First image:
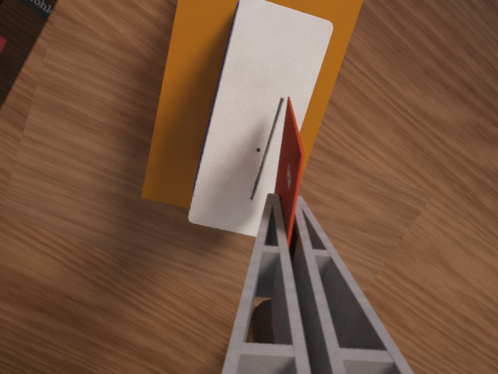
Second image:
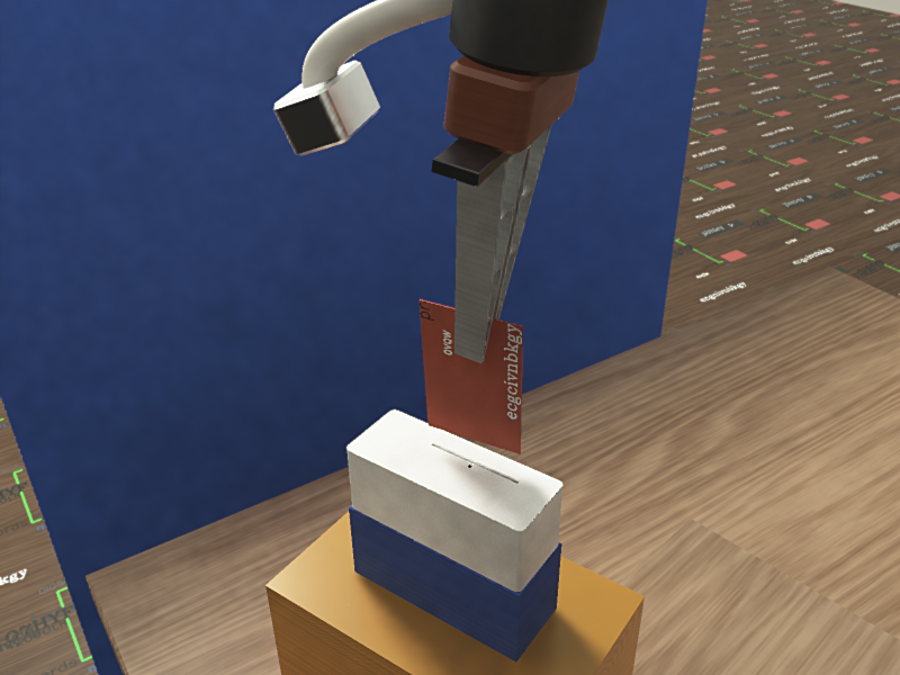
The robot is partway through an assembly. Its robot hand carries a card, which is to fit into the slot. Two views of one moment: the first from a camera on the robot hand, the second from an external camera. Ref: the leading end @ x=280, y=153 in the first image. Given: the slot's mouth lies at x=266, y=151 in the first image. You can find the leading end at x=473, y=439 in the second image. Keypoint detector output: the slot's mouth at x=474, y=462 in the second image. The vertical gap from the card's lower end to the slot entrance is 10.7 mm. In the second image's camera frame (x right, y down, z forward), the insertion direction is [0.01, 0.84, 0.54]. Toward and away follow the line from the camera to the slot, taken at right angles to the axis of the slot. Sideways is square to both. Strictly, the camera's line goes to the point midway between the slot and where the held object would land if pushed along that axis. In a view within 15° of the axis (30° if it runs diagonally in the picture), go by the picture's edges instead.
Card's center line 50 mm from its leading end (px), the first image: x=283, y=196
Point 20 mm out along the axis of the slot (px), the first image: x=270, y=164
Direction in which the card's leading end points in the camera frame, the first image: [0.06, -0.38, 0.92]
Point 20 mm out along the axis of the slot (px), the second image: x=474, y=433
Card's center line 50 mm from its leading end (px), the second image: x=471, y=369
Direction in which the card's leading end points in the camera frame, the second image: [0.04, 0.77, 0.63]
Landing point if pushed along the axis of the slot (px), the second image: x=473, y=454
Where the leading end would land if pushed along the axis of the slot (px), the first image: x=277, y=147
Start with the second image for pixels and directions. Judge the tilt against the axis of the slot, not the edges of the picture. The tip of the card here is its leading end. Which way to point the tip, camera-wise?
Toward the camera.
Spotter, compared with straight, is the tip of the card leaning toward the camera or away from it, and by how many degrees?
Away from the camera, 7°
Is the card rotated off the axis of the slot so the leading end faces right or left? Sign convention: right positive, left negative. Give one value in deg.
1
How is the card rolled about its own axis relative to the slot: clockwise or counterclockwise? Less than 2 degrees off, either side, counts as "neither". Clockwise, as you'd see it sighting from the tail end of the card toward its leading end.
Counterclockwise
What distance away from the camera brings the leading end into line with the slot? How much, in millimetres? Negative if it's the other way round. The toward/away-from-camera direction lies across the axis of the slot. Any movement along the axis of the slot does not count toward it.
-6.2
